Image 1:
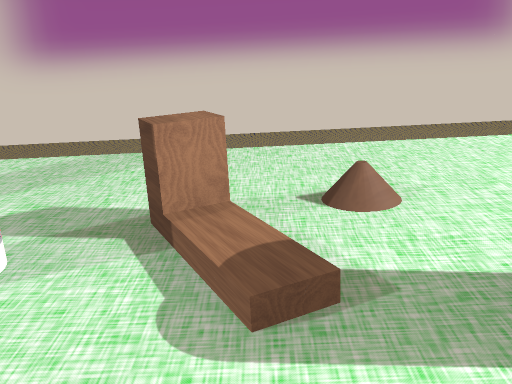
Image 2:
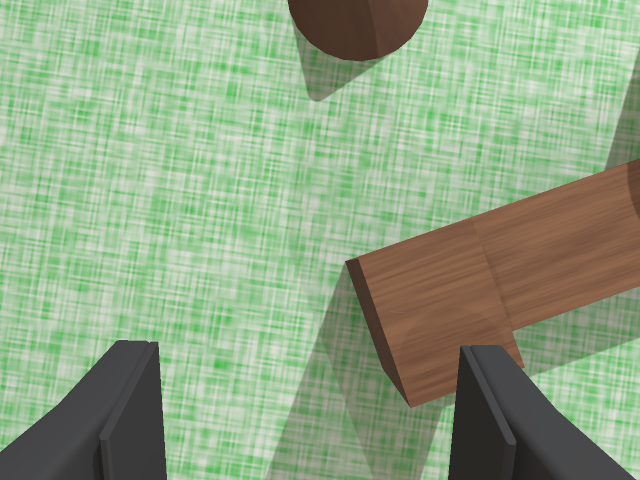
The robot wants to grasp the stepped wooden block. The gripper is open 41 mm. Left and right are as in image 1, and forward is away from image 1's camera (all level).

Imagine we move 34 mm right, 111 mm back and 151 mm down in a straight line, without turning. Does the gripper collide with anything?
Yes.
